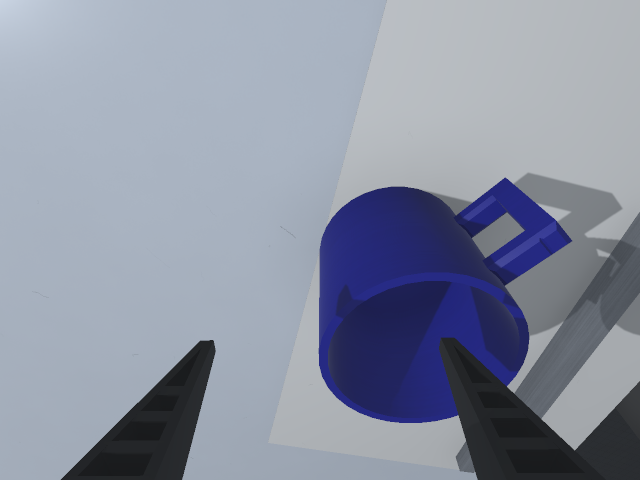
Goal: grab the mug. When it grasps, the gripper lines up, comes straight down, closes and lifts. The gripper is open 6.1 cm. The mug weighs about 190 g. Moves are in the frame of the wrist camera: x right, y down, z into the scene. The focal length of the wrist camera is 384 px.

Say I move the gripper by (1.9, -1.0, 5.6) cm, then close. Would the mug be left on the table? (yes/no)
no

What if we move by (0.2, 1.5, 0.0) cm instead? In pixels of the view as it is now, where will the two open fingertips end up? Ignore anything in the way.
(221, 400) and (446, 398)

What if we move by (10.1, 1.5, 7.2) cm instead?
(476, 335) and (610, 334)
